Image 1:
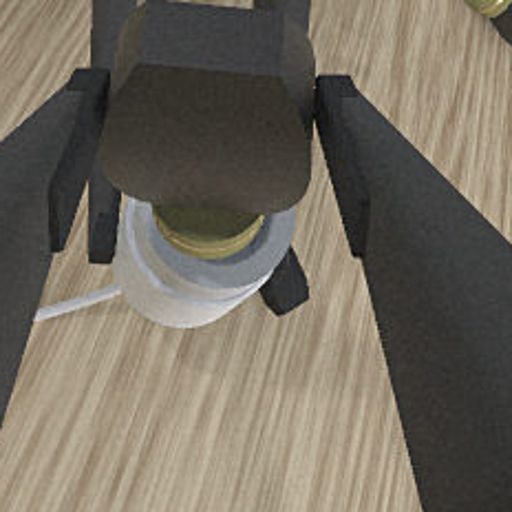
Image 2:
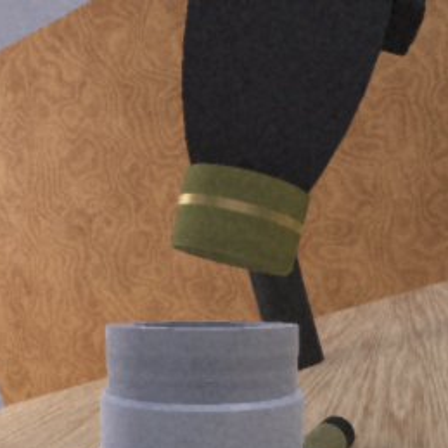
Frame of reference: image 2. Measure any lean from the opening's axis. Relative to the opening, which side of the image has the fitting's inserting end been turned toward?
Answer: Left
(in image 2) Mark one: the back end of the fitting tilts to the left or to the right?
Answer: right
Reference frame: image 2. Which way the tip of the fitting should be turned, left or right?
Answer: It should be turned to the right.
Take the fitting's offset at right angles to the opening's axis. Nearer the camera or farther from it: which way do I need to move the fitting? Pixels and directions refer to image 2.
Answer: Nearer the camera.
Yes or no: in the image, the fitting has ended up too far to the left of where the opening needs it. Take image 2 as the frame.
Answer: No
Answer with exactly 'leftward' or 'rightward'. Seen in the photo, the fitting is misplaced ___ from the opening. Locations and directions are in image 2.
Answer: rightward
